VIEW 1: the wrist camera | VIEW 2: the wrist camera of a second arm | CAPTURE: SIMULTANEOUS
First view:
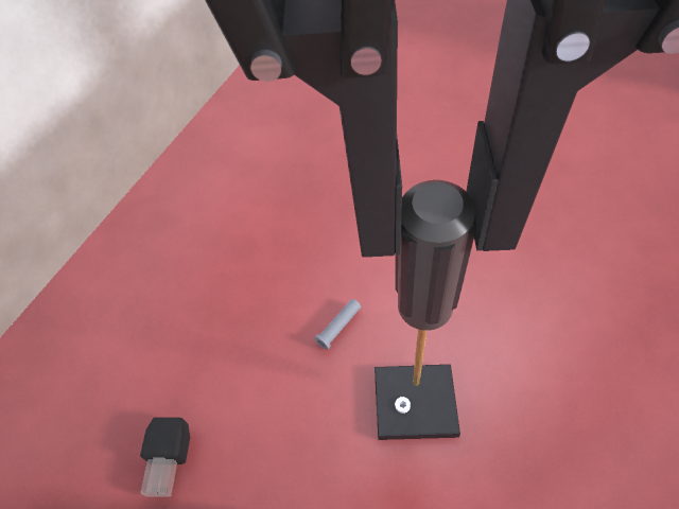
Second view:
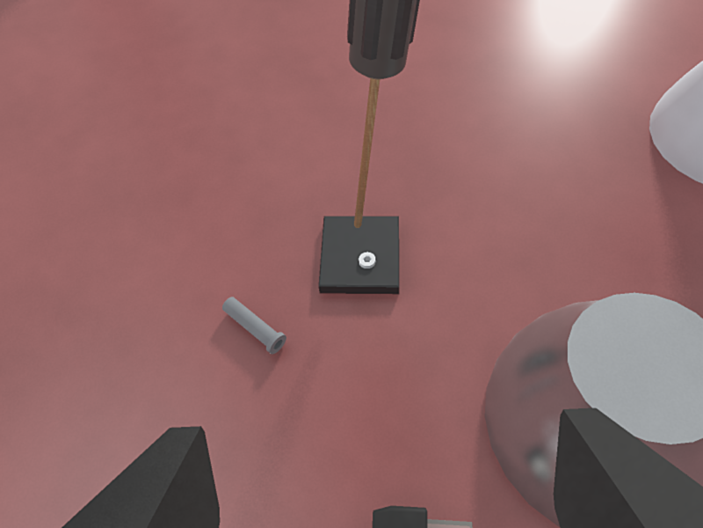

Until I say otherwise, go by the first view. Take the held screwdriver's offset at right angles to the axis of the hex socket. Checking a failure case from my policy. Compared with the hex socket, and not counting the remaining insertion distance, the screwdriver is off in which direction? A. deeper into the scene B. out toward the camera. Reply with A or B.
A
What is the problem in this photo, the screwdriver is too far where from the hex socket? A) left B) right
B
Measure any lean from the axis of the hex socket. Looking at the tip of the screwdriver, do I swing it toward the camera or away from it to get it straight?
Toward
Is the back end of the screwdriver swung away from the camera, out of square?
No
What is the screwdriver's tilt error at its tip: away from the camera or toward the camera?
The tip is off by 6° away from the camera.
